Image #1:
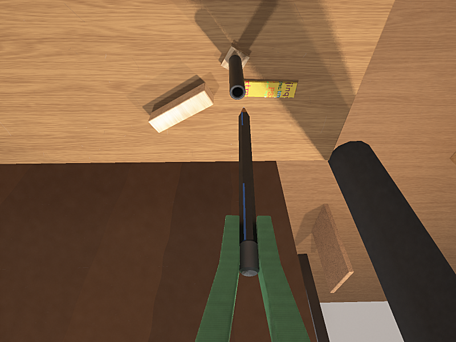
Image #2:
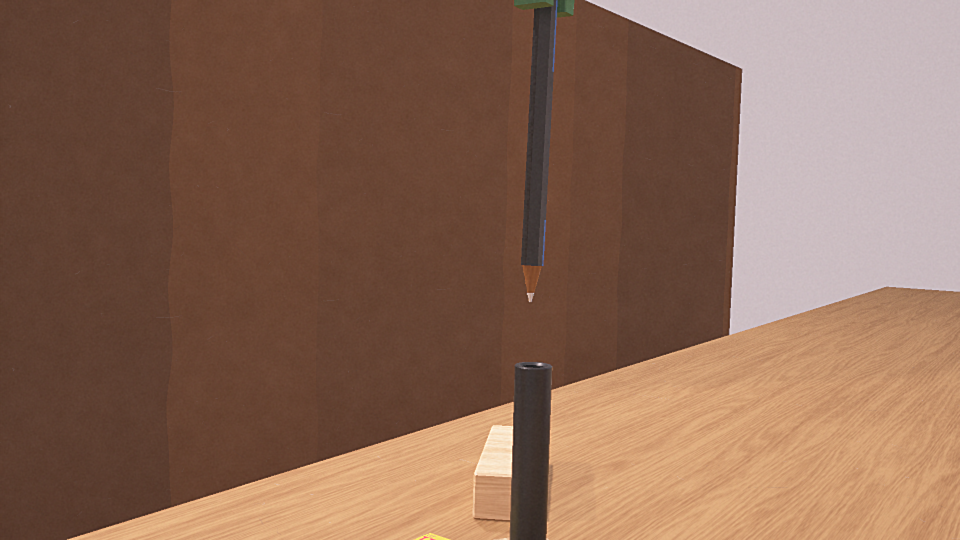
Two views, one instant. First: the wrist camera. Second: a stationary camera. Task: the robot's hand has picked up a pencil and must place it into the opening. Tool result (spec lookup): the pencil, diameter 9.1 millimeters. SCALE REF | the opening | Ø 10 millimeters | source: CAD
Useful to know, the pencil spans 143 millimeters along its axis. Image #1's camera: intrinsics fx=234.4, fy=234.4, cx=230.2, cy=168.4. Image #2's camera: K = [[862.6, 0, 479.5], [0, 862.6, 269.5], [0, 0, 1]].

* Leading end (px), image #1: (243, 106)
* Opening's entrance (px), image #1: (237, 92)
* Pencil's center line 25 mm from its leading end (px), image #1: (244, 123)
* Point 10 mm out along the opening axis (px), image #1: (238, 97)
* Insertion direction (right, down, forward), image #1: [-0.02, -0.71, 0.70]
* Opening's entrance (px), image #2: (533, 365)
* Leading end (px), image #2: (530, 302)
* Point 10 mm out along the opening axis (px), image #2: (534, 341)
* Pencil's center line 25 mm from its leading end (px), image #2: (533, 240)
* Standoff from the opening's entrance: 2.64 cm
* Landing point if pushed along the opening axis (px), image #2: (528, 366)
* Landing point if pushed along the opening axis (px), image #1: (242, 92)
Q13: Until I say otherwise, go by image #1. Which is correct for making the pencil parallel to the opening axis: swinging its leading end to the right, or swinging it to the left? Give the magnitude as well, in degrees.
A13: Left, 2.3°
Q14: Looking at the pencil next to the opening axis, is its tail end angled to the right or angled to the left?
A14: Left
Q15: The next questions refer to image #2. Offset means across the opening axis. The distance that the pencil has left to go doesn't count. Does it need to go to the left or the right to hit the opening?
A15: right
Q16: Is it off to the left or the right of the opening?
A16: left
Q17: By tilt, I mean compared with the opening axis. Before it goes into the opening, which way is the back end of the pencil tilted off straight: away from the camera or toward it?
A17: The back end is tilted 2.0° away from the camera.
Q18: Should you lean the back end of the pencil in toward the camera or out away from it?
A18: toward
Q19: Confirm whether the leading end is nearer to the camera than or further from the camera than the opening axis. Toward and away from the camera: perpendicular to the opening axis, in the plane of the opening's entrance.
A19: Nearer
